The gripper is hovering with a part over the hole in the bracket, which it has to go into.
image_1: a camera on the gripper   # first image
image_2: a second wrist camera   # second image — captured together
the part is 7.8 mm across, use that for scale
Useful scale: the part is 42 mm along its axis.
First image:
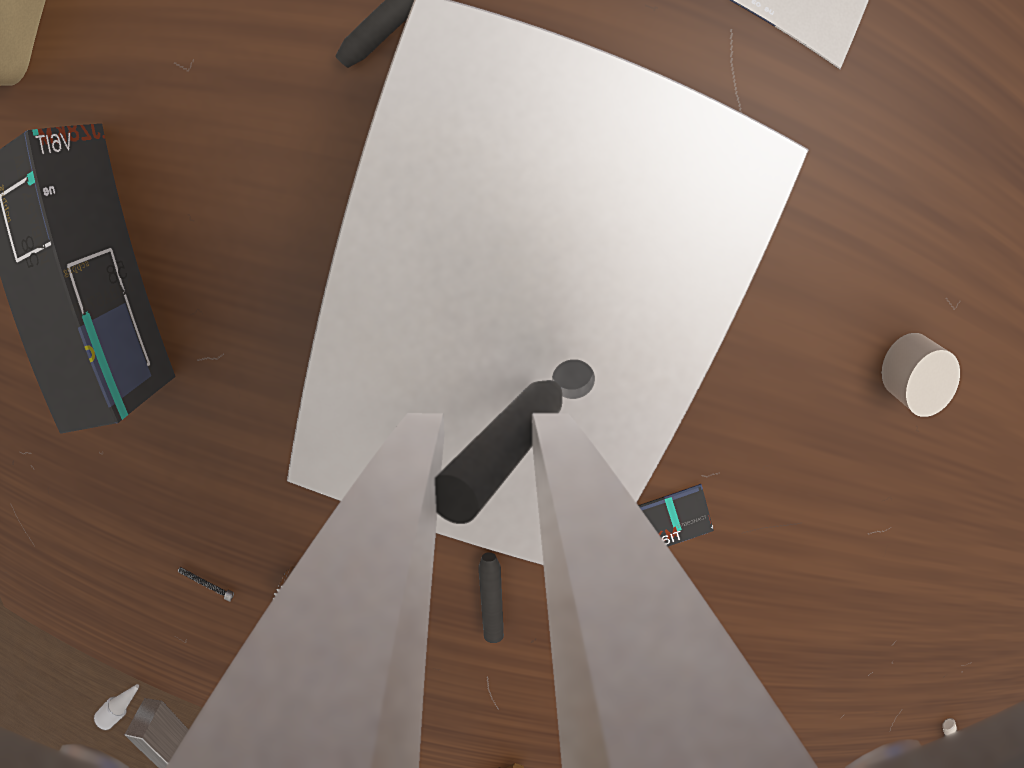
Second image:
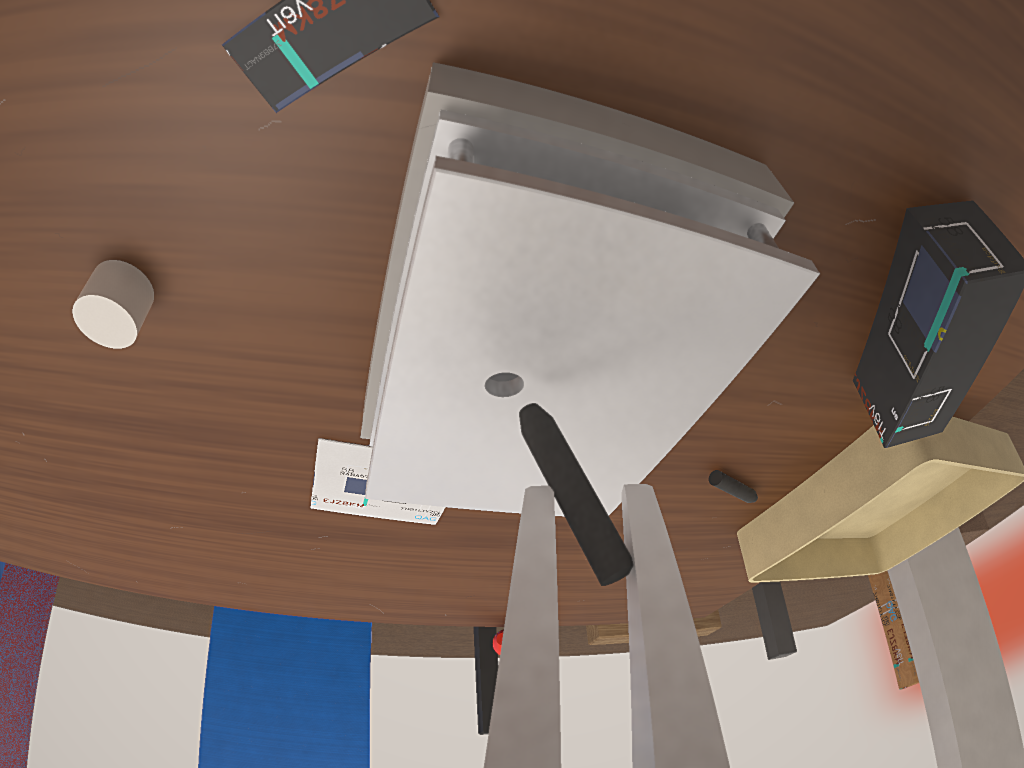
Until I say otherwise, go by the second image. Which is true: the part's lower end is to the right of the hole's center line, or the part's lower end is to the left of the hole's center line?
Right
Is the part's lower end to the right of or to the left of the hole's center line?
Right
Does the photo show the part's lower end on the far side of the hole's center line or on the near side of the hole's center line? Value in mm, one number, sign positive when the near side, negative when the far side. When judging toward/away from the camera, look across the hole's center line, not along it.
-1
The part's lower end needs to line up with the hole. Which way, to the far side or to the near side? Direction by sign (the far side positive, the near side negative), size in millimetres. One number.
-1
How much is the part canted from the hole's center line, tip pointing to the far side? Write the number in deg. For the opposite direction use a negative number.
-3
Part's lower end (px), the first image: (550, 391)
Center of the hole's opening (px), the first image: (573, 379)
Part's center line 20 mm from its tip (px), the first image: (512, 433)
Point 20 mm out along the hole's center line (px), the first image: (580, 424)
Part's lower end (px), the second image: (528, 410)
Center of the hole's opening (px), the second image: (504, 385)
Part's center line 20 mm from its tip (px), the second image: (569, 484)
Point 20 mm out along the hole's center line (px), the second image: (509, 460)
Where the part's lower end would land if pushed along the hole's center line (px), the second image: (526, 384)
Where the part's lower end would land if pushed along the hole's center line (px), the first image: (549, 377)
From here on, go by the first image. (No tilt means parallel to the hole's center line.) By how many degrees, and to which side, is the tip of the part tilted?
19° to the right
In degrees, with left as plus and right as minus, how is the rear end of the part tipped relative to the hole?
+19°
